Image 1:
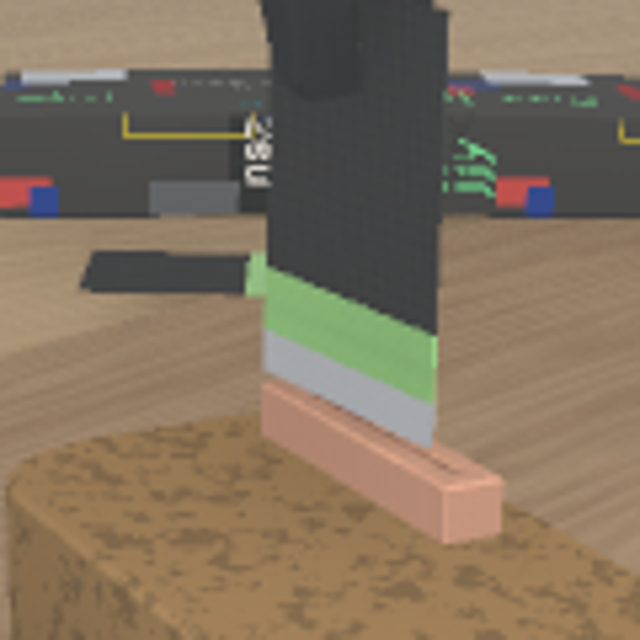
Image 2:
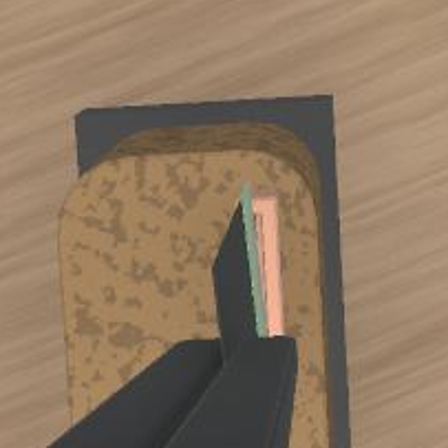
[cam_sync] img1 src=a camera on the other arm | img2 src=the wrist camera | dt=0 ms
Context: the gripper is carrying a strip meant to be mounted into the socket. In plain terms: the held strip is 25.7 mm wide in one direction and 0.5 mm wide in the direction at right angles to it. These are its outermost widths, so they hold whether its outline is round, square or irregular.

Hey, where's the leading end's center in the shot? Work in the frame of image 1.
(344, 406)
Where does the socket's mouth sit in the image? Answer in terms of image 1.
(376, 426)
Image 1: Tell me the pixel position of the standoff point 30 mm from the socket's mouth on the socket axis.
(388, 87)
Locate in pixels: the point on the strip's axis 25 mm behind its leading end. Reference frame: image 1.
(352, 132)
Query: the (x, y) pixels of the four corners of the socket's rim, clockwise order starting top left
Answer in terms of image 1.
(296, 385), (306, 383), (465, 471), (454, 473)
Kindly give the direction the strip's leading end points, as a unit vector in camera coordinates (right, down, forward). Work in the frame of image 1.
[-0.02, 0.90, 0.44]
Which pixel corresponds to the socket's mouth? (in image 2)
(261, 304)
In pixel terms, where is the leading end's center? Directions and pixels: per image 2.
(258, 269)
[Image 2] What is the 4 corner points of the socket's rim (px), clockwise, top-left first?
(252, 216), (260, 215), (270, 392), (263, 393)
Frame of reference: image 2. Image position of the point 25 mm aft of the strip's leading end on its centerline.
(240, 339)
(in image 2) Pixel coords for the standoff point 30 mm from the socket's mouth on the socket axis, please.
(239, 402)
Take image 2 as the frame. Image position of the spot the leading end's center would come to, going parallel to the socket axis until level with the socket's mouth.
(258, 269)
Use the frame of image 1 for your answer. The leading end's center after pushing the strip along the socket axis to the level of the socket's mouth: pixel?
(344, 408)
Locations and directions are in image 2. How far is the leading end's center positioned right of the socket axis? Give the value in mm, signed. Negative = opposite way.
-2
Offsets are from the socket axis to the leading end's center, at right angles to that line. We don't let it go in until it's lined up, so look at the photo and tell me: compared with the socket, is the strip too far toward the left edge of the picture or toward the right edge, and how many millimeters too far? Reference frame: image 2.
Toward the left edge, 2 mm
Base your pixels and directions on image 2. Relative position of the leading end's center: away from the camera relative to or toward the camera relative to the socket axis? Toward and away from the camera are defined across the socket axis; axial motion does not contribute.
toward
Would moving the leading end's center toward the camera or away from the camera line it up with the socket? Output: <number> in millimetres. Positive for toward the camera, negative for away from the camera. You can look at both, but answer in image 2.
-5
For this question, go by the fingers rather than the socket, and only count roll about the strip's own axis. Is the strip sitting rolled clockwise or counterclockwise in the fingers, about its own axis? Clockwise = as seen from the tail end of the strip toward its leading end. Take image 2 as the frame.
counterclockwise
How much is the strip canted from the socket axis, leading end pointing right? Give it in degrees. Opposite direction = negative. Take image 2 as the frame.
0
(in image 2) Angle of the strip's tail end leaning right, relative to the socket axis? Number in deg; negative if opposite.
0
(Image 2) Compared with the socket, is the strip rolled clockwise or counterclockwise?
counterclockwise
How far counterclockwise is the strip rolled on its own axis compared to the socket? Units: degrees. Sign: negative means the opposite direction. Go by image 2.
3
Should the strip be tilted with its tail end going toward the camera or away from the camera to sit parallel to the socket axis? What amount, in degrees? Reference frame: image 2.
0 degrees
